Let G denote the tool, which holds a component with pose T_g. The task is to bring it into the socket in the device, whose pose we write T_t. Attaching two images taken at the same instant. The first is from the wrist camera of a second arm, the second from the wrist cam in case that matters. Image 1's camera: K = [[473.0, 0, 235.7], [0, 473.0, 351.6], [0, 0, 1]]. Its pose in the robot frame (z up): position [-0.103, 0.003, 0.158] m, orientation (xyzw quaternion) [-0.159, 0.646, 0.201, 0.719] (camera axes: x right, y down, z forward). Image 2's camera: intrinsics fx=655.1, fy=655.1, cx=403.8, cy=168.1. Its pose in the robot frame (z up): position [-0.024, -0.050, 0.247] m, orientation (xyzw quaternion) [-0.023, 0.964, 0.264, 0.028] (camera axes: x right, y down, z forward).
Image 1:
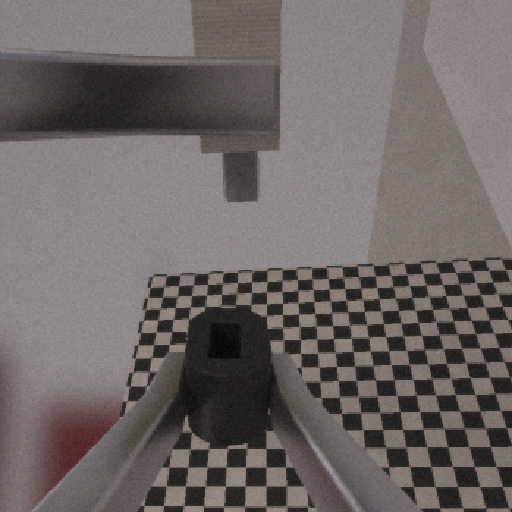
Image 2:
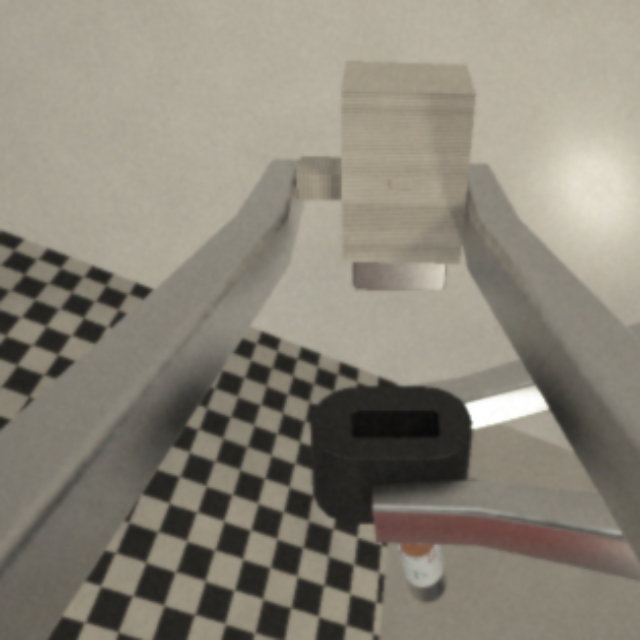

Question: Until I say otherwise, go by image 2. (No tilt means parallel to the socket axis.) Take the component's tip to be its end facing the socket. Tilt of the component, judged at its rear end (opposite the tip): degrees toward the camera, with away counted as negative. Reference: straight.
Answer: 3°
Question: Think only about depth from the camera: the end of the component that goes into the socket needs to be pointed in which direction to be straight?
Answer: Toward the camera
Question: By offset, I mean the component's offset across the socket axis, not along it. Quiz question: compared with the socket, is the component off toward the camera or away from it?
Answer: Away from it
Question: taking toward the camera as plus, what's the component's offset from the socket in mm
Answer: -2.7 mm
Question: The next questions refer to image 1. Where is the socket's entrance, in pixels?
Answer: [225, 338]
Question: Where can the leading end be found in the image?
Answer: [241, 193]
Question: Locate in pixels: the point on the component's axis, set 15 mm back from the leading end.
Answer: [238, 93]
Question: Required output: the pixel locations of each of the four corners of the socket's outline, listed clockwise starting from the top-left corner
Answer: [211, 321], [239, 321], [241, 357], [208, 357]
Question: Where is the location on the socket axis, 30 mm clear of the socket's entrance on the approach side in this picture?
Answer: [225, 182]
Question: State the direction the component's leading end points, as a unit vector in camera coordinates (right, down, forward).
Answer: [0.03, 0.87, 0.50]
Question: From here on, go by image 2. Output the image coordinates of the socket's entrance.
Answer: [395, 422]
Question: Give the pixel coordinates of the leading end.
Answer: [399, 280]
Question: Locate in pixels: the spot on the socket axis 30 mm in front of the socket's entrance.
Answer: [401, 281]
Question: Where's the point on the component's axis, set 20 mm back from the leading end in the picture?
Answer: [403, 171]
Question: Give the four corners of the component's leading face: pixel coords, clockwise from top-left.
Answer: [356, 269], [440, 271], [443, 291], [355, 289]
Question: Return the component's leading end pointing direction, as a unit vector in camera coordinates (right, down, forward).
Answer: [-0.04, 0.88, 0.47]
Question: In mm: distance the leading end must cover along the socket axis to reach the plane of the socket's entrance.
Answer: 28.3 mm
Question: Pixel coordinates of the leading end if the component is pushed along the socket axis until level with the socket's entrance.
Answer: [394, 410]
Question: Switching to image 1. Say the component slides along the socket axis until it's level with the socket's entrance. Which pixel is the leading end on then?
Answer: [238, 338]
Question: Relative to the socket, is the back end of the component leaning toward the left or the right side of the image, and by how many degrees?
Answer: Toward the left side, 3 degrees
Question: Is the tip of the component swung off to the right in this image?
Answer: Yes.
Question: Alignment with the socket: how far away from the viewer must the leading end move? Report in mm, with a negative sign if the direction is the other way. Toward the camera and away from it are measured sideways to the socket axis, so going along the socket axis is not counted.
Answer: -0.2
